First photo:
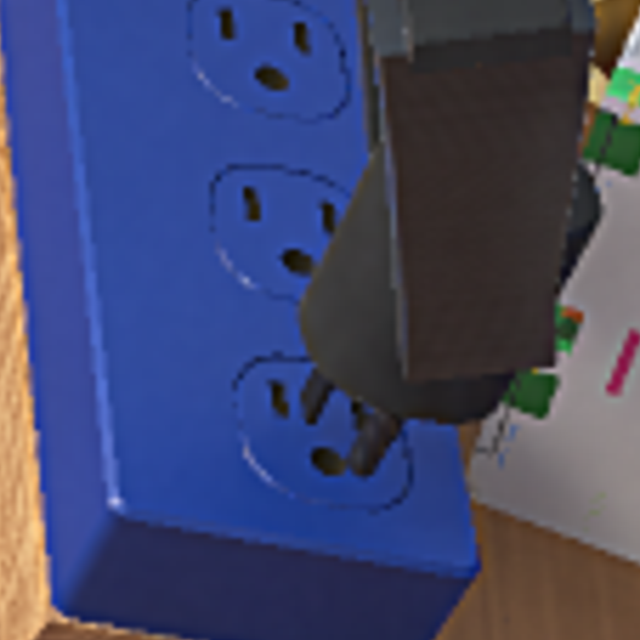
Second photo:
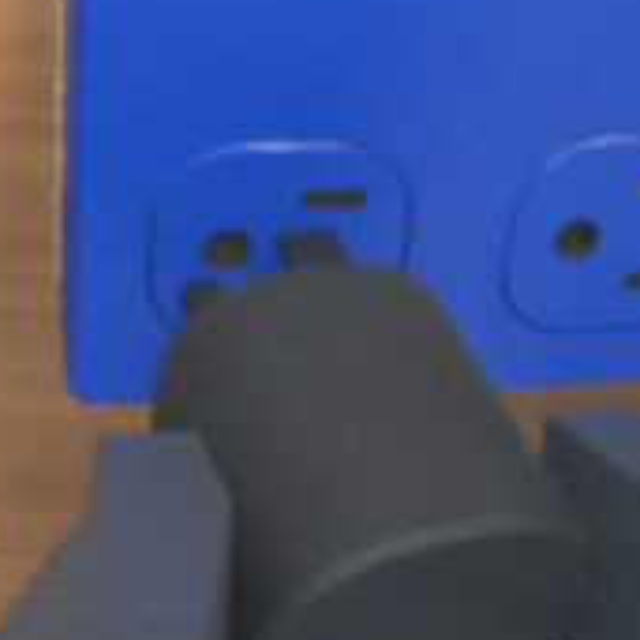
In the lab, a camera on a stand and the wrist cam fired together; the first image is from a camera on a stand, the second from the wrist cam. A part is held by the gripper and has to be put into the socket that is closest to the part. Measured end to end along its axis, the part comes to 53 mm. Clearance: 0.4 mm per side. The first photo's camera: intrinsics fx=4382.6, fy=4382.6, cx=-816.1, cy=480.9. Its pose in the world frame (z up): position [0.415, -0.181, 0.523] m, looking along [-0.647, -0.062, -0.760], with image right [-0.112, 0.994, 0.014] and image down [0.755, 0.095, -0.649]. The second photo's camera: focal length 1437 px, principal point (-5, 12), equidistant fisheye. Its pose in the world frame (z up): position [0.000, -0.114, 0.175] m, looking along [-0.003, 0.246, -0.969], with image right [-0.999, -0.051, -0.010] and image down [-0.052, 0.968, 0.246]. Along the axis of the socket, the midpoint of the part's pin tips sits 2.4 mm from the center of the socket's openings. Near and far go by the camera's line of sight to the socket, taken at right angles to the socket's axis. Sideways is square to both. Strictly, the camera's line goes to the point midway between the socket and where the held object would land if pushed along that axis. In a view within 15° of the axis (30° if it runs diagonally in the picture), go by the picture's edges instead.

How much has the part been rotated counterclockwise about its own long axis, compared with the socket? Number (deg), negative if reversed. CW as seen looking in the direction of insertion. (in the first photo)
-0.3
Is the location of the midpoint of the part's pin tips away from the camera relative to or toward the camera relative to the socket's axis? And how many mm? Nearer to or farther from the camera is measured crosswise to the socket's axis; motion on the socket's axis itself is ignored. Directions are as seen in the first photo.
1.5 mm toward
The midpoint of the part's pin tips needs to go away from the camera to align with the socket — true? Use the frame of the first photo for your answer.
yes
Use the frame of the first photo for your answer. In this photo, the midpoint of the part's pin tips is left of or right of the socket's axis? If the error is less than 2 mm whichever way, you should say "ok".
right
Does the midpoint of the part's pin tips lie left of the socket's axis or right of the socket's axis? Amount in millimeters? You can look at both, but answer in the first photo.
4.4 mm right
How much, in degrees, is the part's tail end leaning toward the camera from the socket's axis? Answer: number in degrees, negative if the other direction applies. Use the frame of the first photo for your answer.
-7.5
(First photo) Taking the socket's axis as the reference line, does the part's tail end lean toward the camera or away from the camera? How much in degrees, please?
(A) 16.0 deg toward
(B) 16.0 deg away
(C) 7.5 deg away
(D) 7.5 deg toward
C
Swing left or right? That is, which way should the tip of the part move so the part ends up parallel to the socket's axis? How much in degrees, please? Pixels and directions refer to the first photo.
3.4 deg left
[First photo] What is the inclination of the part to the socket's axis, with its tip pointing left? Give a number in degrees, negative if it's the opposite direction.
-3.4
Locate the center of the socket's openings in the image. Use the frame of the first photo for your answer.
(323, 432)
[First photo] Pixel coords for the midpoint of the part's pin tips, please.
(352, 442)
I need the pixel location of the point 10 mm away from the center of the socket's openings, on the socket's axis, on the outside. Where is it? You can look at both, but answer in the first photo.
(350, 388)
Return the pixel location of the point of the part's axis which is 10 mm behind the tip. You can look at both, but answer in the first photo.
(378, 392)
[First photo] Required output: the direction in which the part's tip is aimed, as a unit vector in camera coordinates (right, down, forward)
[-0.21, 0.73, 0.65]
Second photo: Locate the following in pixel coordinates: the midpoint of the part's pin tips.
(250, 286)
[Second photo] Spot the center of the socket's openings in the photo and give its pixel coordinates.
(280, 249)
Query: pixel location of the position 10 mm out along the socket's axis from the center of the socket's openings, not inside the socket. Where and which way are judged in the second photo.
(295, 303)
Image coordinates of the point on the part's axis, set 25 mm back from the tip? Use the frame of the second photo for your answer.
(322, 436)
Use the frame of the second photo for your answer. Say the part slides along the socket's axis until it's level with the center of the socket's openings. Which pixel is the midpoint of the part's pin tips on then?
(247, 273)
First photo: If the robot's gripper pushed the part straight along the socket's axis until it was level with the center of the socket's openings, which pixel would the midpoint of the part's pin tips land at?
(345, 452)
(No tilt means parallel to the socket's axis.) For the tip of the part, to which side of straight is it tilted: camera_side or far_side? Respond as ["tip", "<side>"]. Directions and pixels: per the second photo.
["tip", "camera_side"]
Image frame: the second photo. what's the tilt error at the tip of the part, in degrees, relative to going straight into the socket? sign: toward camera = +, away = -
+3.0°
